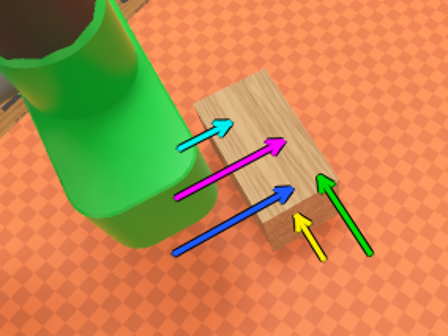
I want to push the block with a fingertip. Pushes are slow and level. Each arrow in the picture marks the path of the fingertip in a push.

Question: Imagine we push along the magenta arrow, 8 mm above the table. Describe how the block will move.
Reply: It slides, and turns clockwise by about 25° (seen from above).

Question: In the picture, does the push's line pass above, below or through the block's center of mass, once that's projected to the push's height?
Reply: Above it

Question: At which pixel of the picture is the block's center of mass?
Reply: (269, 162)

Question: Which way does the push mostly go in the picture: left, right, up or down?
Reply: right
